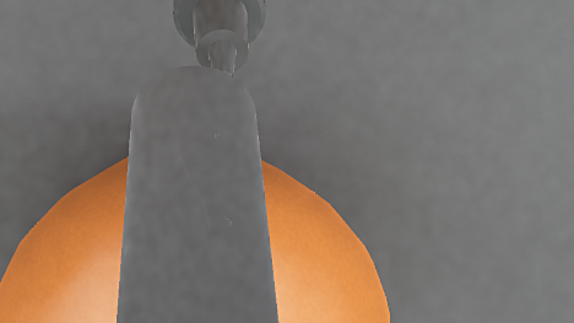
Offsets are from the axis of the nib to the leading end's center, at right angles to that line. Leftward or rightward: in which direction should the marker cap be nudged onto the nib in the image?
Rightward
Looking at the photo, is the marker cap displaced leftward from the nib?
Yes
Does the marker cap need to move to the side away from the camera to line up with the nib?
Yes
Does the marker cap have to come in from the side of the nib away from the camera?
No
